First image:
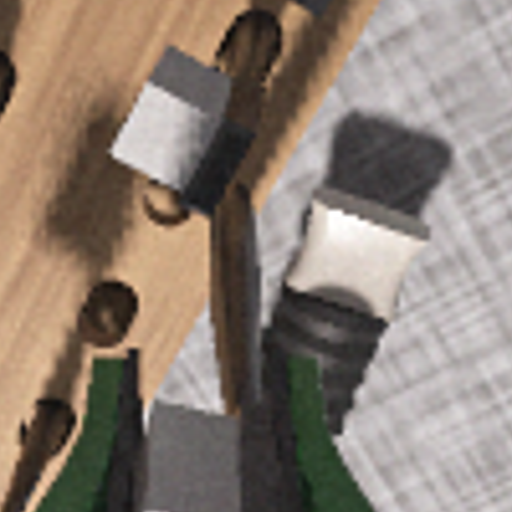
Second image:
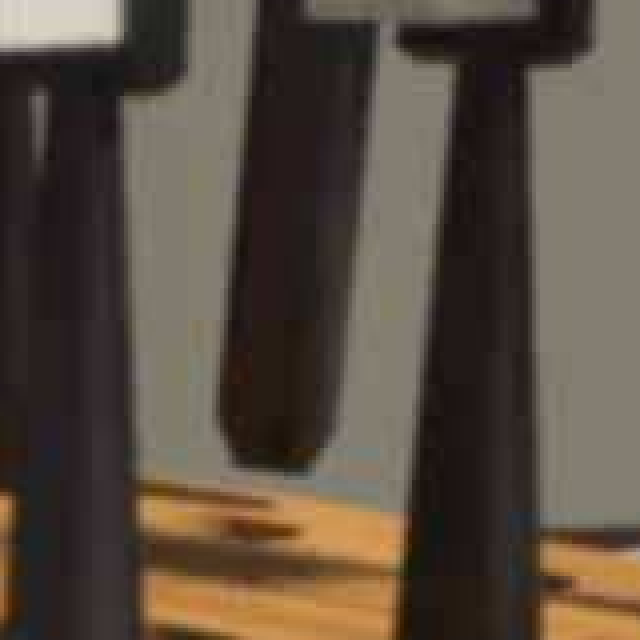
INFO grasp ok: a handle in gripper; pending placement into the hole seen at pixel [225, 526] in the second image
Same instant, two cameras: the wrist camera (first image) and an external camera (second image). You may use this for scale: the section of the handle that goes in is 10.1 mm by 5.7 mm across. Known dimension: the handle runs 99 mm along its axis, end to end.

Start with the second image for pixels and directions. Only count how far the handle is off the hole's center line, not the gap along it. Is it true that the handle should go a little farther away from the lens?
No
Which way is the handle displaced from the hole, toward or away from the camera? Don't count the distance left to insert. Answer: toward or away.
away
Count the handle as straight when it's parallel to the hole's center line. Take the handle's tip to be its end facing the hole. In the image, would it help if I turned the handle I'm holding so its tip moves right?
Yes
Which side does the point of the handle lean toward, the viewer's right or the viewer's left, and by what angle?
The viewer's left, 4.0°
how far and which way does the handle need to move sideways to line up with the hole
3.4 mm left
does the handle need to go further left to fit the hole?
yes
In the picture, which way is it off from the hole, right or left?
right
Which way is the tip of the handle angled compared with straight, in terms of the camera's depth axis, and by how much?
Toward the camera, 4.0°
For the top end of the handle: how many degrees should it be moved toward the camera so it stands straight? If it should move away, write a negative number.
+4.0°
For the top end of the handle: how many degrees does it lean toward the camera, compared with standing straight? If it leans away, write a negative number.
-4.0°
